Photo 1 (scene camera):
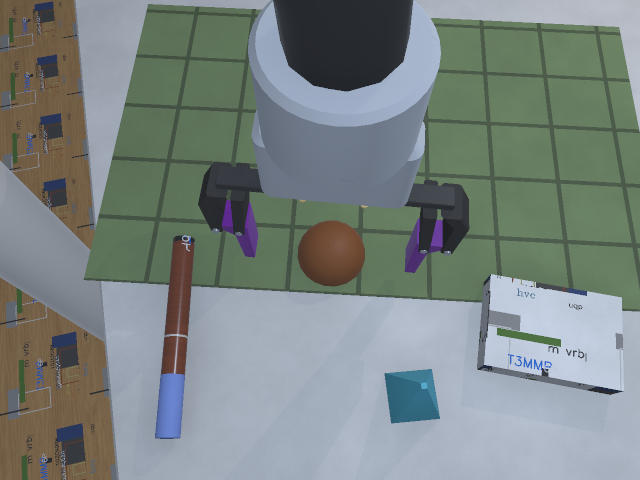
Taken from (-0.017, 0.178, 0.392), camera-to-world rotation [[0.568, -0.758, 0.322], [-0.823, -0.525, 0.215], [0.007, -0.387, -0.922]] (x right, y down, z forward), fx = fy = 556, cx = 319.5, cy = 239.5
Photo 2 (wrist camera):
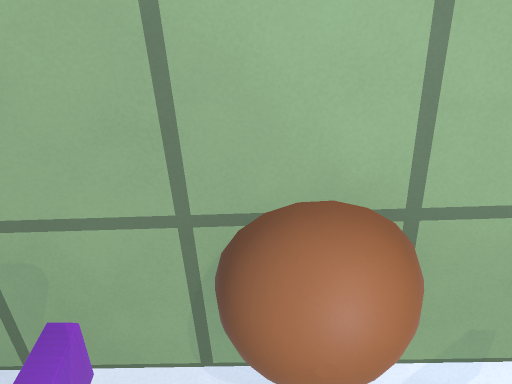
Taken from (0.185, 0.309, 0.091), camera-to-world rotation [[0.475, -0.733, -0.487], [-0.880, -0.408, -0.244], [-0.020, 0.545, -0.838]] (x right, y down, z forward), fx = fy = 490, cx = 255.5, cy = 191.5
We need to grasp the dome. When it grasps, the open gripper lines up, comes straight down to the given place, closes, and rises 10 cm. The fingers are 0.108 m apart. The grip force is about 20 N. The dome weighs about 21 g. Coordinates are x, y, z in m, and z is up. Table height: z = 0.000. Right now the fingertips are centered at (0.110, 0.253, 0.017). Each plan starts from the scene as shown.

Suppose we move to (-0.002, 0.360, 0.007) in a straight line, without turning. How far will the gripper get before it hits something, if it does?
About 0.036 m

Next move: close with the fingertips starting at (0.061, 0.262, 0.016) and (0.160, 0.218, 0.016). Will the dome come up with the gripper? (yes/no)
no

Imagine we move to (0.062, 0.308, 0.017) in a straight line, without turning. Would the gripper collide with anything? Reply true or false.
true
